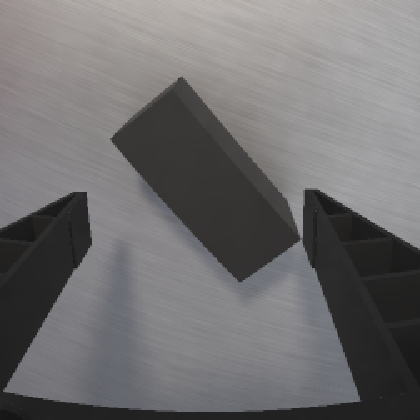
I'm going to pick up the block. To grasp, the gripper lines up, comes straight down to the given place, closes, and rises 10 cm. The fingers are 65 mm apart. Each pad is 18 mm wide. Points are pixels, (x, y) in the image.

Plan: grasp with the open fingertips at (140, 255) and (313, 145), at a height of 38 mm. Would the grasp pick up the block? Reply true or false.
false
